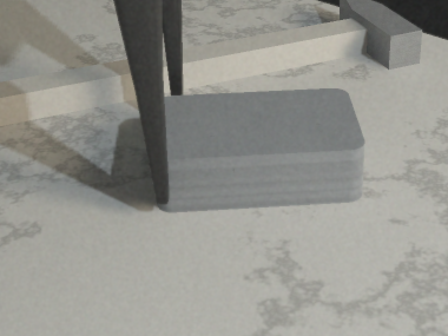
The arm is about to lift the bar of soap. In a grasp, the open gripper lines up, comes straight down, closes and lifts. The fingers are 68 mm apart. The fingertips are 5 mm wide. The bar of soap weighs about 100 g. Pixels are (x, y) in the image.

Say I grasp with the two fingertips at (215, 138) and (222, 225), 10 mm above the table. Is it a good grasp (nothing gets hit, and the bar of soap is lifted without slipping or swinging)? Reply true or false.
false
